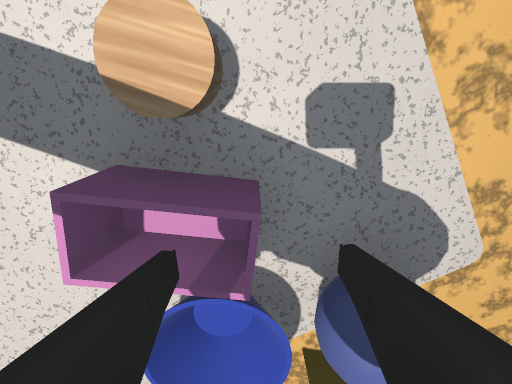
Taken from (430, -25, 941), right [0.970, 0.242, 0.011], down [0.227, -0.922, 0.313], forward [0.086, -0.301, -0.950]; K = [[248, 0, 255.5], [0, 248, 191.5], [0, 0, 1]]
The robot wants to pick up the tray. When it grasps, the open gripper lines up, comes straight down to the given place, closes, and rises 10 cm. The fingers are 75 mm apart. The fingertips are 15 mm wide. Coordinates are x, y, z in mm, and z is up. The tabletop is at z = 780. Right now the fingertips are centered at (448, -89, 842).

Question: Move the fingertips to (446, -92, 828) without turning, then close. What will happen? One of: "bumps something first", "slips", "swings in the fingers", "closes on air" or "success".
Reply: success

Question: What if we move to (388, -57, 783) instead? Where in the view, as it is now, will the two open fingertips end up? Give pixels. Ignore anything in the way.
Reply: (117, 148) and (235, 144)

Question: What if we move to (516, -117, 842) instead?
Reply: (298, 334) and (441, 329)
